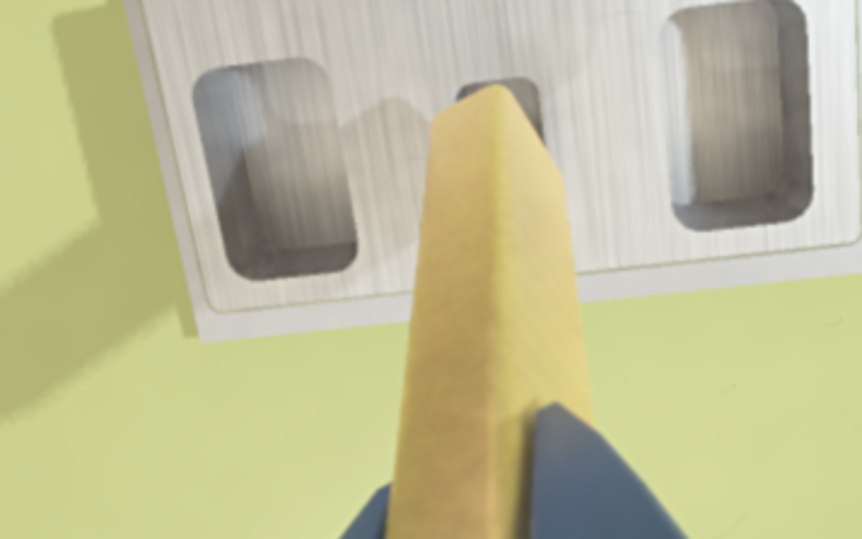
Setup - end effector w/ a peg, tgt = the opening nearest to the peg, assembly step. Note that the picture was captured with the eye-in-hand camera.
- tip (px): [499, 154]
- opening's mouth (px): [503, 146]
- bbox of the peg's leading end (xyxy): [424, 78, 569, 222]
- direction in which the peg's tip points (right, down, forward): [-0.01, -0.57, 0.82]
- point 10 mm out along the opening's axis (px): [501, 153]

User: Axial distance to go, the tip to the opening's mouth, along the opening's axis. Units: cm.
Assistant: Unclear from nearly end-on: about 1.70 to 4.00 cm. A look from the side would help.
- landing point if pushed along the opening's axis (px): [503, 137]

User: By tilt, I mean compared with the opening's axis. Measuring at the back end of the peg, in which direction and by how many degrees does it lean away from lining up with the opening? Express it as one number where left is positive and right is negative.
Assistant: -3°

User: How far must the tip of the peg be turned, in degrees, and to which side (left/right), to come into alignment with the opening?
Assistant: 3 degrees, right

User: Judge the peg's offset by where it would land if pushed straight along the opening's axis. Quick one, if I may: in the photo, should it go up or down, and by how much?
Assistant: Down, 2.2 mm

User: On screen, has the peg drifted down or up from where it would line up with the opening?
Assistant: Up

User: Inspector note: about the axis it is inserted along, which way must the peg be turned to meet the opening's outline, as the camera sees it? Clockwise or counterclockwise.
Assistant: clockwise

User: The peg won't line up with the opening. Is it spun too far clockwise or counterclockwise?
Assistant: It's spun 22° too far counterclockwise.

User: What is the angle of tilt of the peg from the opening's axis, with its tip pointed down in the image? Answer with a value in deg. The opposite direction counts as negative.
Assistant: -19

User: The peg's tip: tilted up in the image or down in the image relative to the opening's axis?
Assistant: up

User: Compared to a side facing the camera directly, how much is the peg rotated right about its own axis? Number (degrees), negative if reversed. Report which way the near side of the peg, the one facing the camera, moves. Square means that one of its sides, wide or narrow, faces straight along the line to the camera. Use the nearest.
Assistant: -29
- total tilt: 20°
